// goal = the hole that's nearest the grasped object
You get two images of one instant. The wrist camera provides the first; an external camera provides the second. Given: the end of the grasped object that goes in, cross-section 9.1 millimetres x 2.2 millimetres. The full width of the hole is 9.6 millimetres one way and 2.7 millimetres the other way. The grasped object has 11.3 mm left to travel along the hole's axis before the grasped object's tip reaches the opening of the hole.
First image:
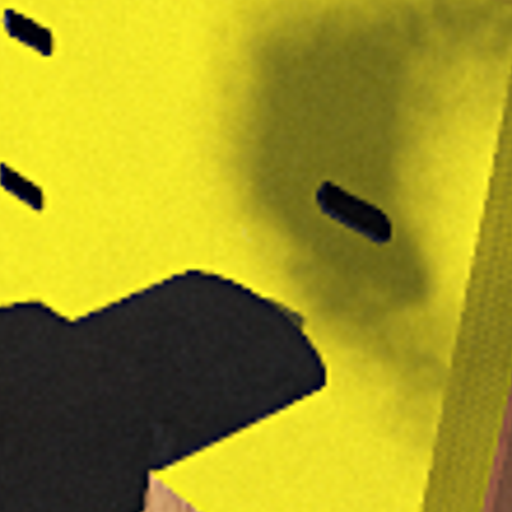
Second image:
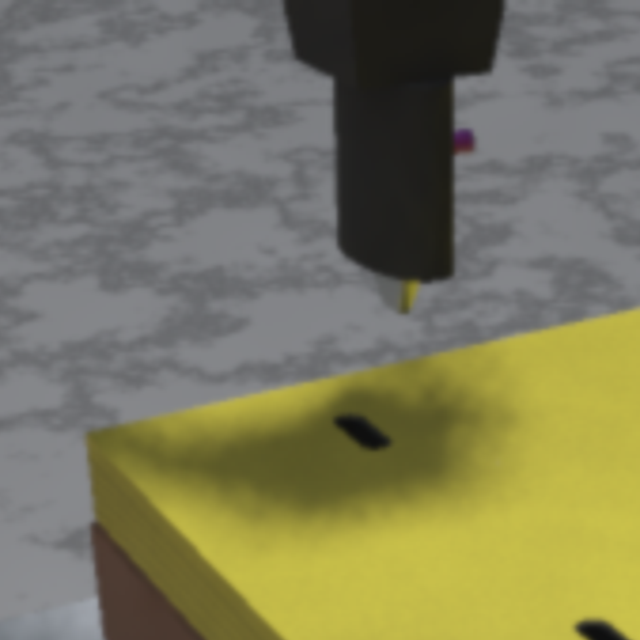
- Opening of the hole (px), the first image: (353, 212)
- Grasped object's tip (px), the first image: (285, 312)
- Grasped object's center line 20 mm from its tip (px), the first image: (131, 384)
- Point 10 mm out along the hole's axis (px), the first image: (278, 237)
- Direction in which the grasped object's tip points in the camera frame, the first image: [0.81, -0.37, 0.45]
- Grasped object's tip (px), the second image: (395, 307)
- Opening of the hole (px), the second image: (362, 431)
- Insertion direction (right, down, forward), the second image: [0.05, 0.81, 0.59]
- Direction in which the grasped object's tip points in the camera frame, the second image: [0.02, 0.85, 0.53]
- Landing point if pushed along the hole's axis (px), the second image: (400, 407)
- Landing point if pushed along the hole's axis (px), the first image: (370, 282)
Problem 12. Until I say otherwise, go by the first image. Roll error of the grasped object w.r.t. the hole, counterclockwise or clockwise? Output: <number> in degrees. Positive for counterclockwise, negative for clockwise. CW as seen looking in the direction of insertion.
0
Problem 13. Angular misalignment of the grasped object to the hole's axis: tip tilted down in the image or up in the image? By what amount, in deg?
4 deg up
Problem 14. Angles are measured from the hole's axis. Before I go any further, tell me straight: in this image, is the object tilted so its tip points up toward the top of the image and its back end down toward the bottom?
Yes
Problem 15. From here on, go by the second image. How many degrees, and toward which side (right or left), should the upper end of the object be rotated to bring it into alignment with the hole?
2° to the left
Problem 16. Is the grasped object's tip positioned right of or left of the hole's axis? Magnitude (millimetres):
4 mm right
